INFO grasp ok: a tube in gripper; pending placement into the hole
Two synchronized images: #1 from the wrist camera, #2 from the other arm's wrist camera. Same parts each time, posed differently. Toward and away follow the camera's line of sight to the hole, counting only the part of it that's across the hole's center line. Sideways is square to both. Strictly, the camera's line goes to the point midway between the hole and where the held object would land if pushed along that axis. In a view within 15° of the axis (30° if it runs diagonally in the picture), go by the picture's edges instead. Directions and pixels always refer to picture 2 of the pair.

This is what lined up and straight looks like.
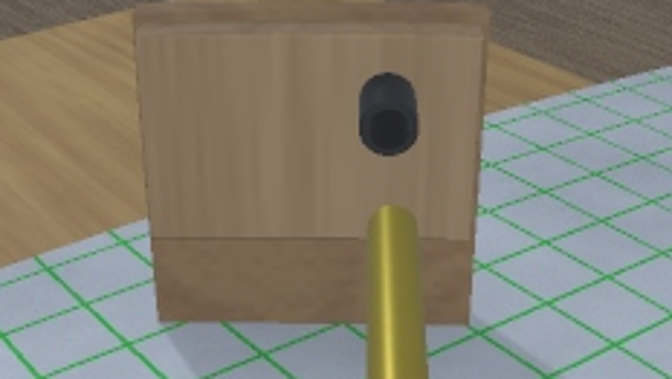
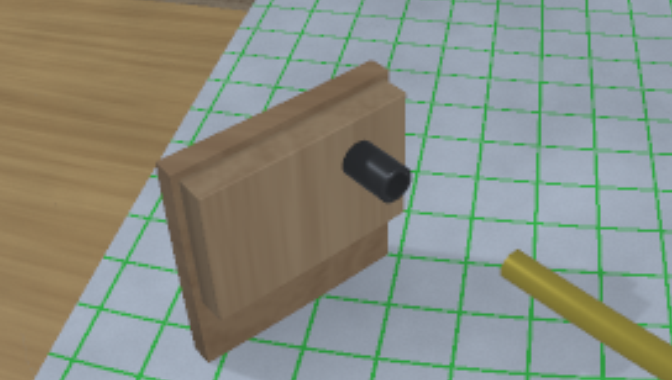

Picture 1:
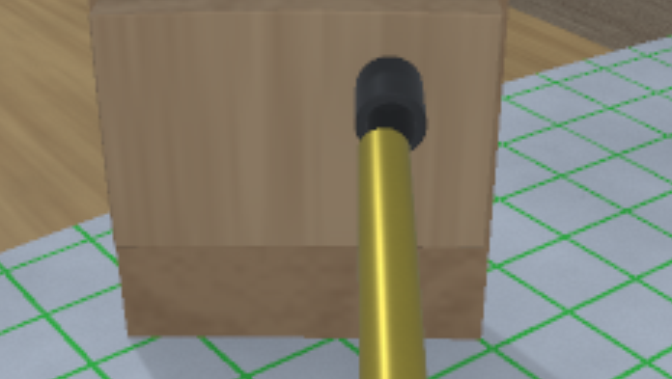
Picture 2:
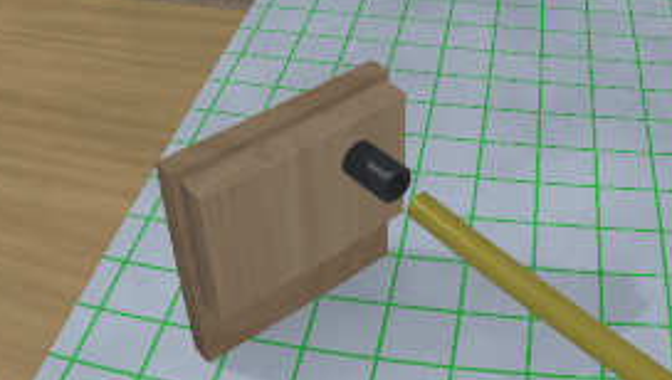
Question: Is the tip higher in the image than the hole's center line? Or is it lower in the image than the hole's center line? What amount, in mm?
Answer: lower, 1 mm
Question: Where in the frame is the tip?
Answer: (417, 204)
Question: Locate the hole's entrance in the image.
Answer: (397, 185)

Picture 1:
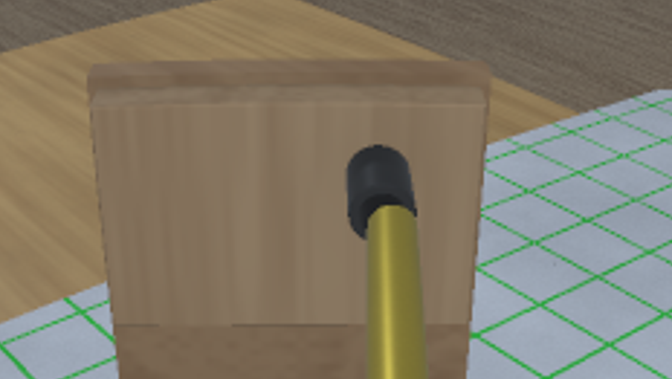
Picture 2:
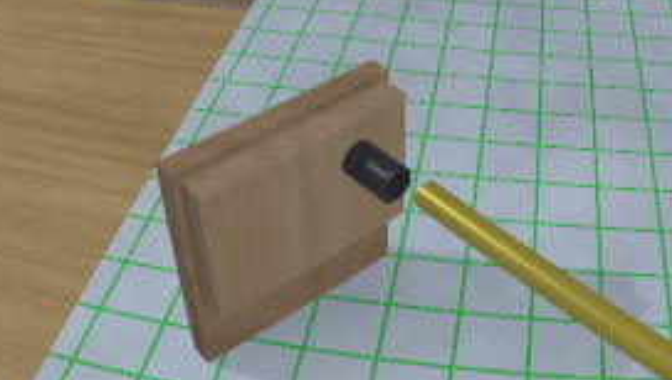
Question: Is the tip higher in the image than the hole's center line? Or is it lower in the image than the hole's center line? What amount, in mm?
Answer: higher, 3 mm
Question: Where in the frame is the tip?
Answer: (425, 193)
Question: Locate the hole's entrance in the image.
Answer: (397, 185)

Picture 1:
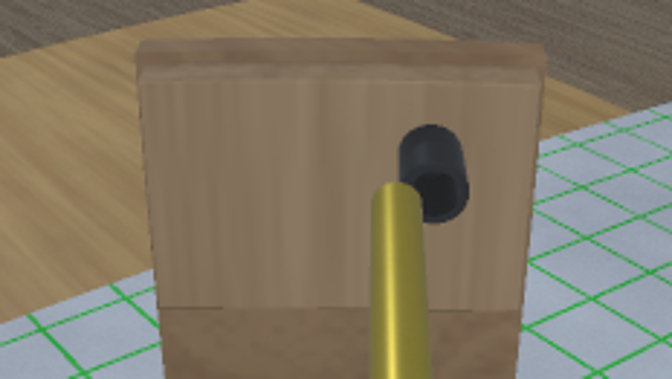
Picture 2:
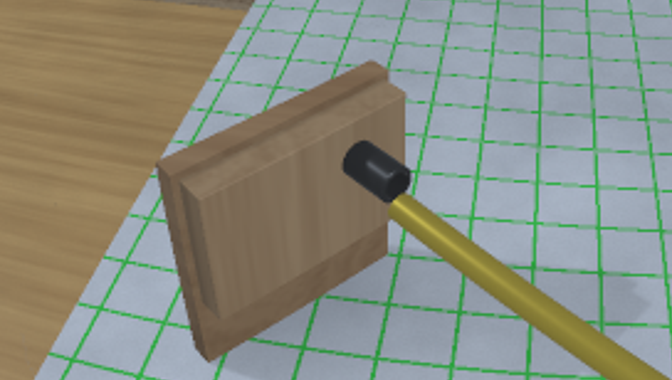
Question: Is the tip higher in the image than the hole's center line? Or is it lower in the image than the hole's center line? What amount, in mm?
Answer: lower, 4 mm
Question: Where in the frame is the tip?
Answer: (399, 206)
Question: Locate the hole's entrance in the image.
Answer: (397, 185)

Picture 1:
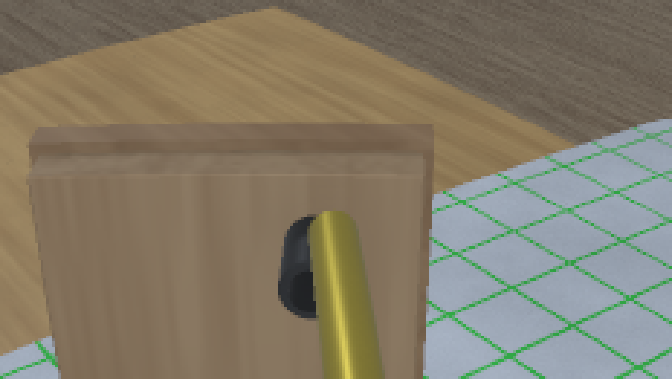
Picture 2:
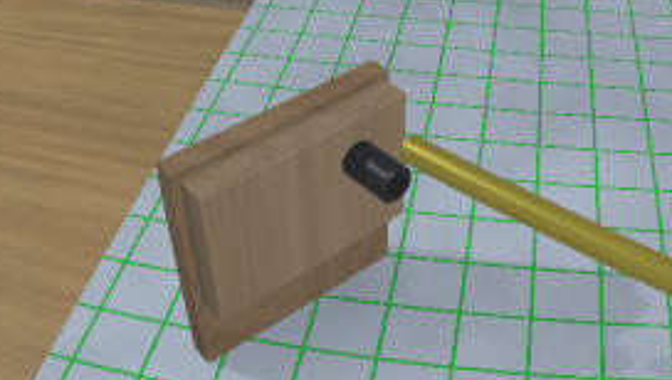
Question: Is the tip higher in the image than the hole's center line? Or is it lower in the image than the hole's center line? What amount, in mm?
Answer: higher, 10 mm
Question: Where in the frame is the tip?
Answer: (409, 148)
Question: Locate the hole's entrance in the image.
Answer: (397, 185)

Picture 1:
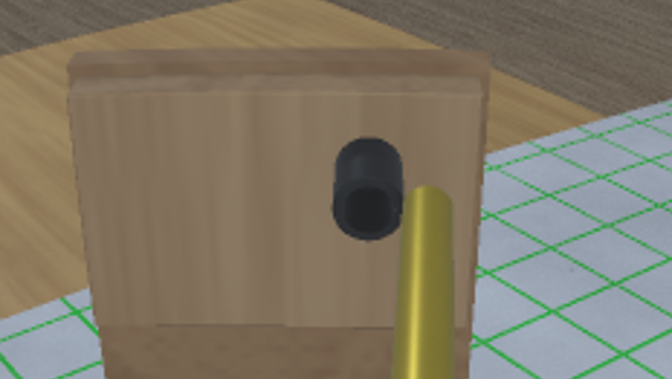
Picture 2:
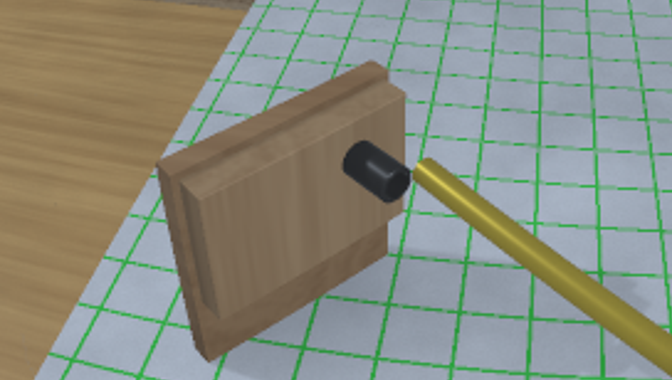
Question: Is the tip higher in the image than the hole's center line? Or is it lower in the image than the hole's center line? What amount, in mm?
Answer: higher, 8 mm
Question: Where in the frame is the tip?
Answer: (423, 169)
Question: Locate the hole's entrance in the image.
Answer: (397, 185)
